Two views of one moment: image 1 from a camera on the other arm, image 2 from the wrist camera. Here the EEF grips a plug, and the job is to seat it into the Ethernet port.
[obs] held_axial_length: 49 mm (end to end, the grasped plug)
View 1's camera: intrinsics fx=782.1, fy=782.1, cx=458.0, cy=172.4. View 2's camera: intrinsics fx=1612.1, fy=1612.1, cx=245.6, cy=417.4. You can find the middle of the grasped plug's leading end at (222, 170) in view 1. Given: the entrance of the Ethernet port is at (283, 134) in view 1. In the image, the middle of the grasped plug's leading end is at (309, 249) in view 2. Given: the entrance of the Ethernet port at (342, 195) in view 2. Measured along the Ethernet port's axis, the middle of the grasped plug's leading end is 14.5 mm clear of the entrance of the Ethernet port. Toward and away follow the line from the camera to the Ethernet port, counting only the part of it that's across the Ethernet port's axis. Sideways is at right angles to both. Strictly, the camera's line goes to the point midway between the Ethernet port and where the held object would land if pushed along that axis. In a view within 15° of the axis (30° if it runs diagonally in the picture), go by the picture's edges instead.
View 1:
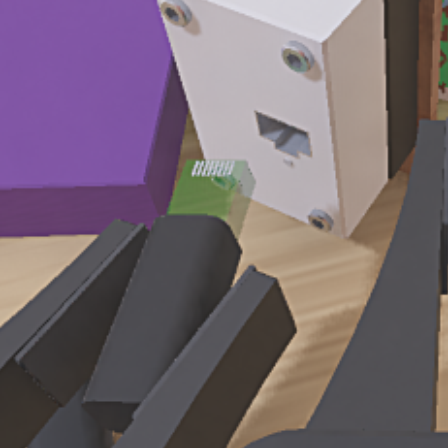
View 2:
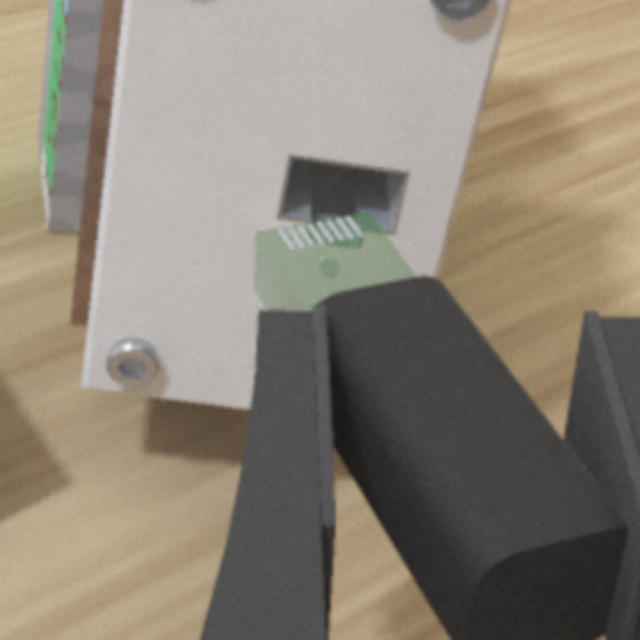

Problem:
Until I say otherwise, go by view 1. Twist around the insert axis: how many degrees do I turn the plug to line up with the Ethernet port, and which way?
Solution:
8°, clockwise

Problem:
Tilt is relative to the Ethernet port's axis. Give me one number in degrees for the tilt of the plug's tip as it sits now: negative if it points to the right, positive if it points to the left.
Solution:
+18°

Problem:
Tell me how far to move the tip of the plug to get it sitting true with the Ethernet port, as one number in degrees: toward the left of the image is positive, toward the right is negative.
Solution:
-18°
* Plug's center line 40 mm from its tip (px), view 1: (154, 364)
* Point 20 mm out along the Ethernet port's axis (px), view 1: (223, 203)
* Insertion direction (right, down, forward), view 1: [0.43, -0.68, 0.60]
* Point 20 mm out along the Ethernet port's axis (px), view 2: (350, 299)
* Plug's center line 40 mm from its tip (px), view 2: (496, 523)
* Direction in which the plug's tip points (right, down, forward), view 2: [-0.34, -0.62, 0.71]
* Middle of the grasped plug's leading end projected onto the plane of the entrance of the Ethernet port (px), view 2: (307, 176)
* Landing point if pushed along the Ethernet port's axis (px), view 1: (265, 121)

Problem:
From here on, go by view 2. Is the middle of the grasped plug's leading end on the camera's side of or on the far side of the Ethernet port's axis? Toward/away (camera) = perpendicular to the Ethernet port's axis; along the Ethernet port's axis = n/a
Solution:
Camera's side

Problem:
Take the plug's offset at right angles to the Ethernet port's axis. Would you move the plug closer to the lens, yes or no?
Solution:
No
